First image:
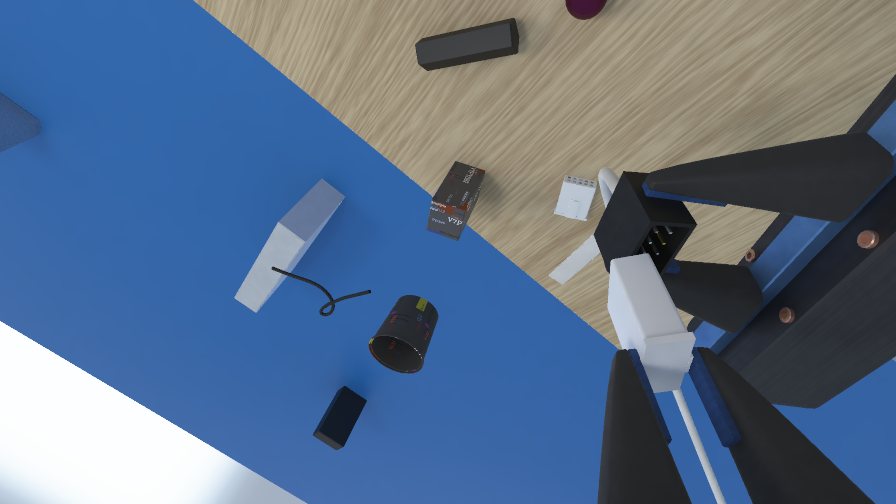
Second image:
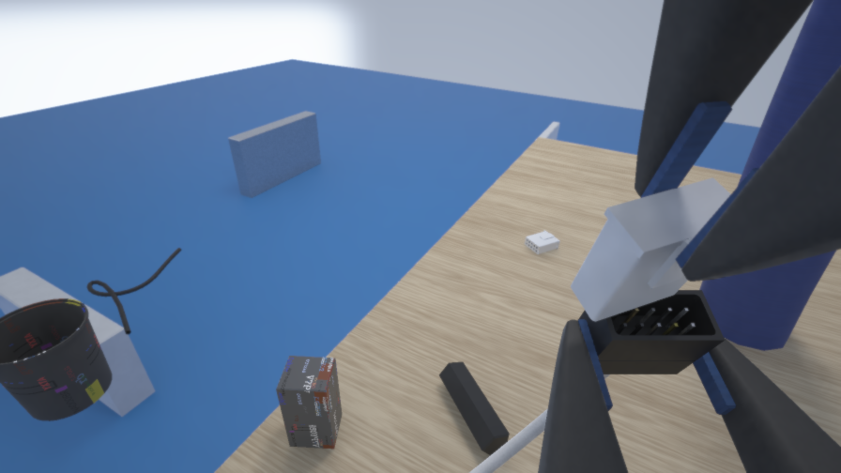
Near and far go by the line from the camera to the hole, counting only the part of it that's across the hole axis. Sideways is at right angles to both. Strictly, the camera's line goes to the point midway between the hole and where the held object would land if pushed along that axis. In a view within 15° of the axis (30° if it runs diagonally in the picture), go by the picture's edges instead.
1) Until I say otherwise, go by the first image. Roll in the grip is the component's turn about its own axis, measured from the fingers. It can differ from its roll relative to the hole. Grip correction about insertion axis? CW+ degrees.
+13°
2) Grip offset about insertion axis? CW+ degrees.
-13°
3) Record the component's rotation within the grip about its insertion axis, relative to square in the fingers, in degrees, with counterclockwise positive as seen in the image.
+13°
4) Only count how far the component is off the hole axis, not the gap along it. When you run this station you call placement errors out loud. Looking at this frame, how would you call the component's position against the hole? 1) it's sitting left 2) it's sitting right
1
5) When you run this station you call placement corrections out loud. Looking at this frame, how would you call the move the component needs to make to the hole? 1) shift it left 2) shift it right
2
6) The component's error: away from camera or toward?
Away from the camera.
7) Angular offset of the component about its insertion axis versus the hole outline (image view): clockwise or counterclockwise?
counterclockwise
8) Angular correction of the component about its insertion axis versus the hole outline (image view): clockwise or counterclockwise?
clockwise
